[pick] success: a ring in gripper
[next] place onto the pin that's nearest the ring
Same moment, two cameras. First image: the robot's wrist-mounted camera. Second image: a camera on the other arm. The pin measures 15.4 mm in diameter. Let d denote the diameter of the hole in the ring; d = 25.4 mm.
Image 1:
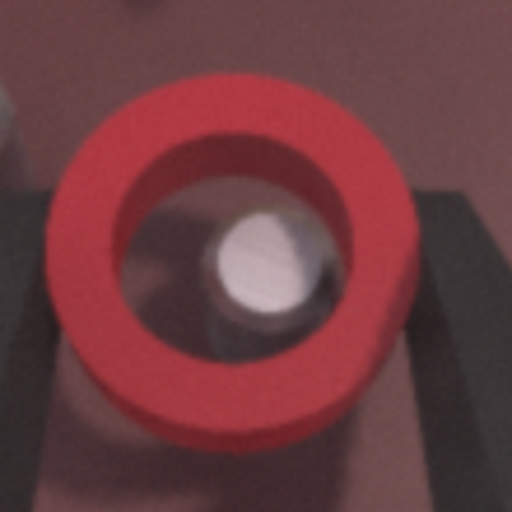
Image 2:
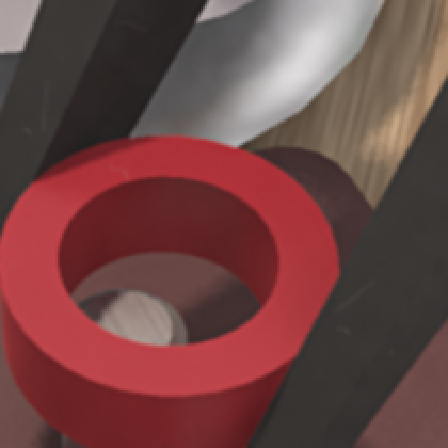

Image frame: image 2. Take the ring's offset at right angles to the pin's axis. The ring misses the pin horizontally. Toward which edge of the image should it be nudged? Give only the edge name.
left
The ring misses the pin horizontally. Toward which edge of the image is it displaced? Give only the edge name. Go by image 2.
right
